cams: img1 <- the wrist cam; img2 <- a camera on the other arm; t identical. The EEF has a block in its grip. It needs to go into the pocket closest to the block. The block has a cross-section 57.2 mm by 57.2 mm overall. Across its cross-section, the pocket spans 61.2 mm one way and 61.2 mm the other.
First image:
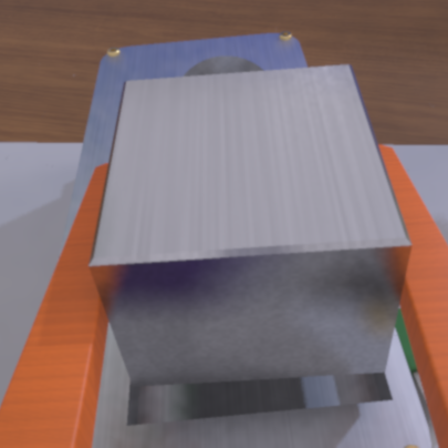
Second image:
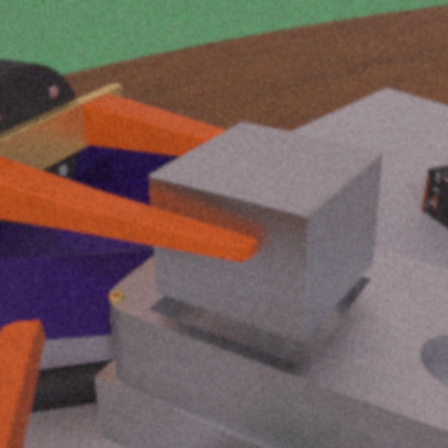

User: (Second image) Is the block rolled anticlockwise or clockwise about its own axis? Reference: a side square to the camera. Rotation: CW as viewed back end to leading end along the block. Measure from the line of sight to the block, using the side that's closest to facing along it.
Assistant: clockwise
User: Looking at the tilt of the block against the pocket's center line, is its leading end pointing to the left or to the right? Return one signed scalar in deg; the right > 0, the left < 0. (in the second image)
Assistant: +2
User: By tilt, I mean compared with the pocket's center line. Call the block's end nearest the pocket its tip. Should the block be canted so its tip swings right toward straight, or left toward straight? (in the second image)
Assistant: Left
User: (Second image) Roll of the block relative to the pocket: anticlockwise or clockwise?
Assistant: clockwise
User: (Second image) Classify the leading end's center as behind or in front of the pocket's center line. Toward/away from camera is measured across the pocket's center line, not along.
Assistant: in front
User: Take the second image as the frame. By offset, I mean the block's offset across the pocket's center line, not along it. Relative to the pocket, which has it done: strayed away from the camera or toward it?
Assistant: toward
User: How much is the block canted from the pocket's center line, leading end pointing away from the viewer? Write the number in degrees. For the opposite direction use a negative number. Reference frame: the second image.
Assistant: -1
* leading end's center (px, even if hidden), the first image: (251, 277)
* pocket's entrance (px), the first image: (247, 302)
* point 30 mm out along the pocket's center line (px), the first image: (241, 224)
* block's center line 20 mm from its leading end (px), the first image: (247, 227)
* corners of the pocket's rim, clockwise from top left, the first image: (141, 230), (336, 211), (393, 400), (126, 425)
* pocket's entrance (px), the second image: (264, 293)
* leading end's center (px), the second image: (268, 280)
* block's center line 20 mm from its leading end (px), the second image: (269, 231)
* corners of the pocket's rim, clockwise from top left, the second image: (148, 309), (232, 236), (371, 279), (304, 366)
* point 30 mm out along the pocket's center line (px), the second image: (268, 222)
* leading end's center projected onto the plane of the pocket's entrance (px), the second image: (267, 297)
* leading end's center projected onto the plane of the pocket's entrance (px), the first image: (252, 295)
